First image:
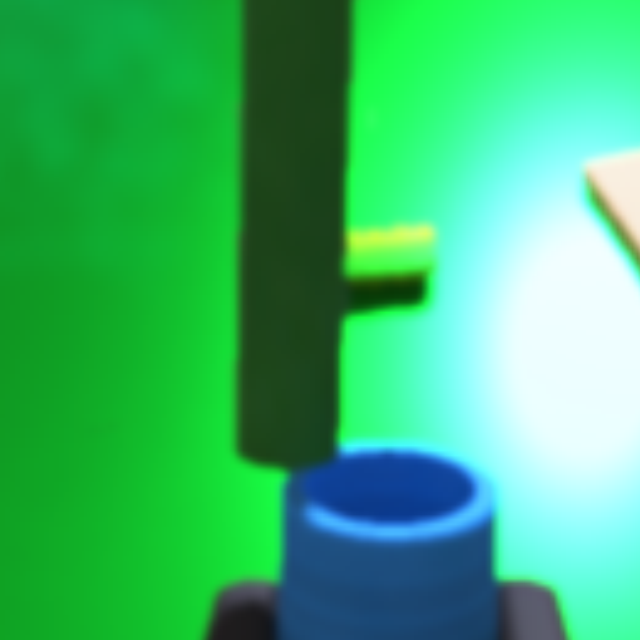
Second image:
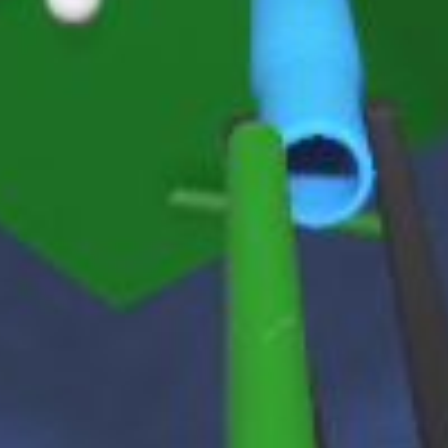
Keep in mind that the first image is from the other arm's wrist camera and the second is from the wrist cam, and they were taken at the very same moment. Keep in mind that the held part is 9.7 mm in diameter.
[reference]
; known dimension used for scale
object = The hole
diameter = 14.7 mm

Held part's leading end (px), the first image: (288, 447)
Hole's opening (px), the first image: (390, 485)
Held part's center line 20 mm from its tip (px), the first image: (293, 227)
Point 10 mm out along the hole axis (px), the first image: (392, 371)
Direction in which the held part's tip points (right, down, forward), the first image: [-0.03, 0.99, 0.13]
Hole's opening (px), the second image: (317, 176)
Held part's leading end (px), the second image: (255, 148)
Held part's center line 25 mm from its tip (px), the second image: (259, 217)
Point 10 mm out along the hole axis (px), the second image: (319, 202)
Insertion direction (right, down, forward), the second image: [-0.03, -0.30, 0.95]
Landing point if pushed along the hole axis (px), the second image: (255, 147)
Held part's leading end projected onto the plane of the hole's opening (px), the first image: (288, 449)
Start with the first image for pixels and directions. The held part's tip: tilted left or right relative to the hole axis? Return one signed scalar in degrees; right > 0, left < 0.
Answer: -1
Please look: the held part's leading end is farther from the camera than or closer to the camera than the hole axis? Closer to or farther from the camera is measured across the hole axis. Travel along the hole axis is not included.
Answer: Farther
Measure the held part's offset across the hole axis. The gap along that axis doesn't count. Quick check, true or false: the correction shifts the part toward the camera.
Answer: True
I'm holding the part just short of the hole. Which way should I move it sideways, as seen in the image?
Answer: Right.
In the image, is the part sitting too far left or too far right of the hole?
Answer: Left
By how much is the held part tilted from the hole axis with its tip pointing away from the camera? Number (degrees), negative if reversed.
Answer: 1
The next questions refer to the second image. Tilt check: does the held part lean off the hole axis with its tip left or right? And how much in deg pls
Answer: 1 deg left
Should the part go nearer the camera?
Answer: No
